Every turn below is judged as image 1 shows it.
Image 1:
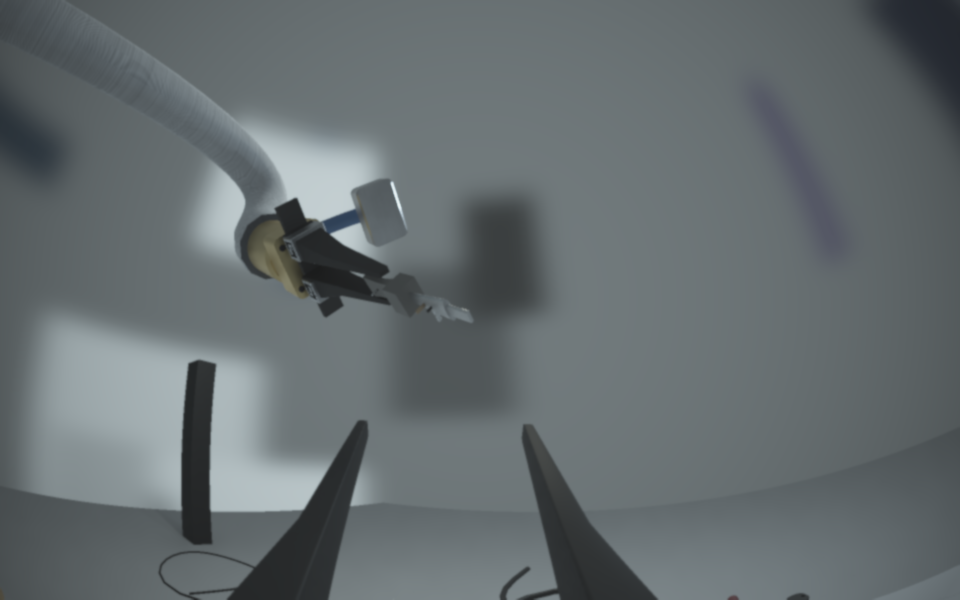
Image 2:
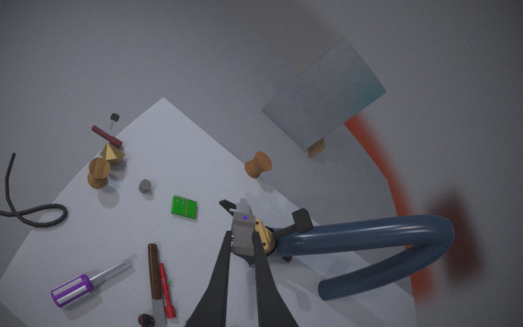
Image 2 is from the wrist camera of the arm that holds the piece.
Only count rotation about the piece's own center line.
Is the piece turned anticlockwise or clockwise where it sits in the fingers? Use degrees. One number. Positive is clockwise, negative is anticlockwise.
-10
